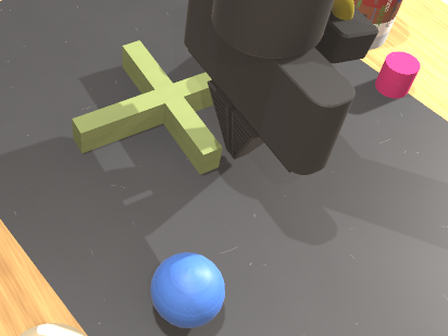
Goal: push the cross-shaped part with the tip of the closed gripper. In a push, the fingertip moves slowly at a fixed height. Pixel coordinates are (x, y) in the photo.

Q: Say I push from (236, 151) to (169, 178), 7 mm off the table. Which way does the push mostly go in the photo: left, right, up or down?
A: left

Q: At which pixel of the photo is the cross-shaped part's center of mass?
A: (168, 103)

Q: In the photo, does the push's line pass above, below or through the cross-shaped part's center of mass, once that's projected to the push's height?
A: Below it

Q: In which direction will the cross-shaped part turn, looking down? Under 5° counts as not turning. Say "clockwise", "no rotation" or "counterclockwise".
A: clockwise
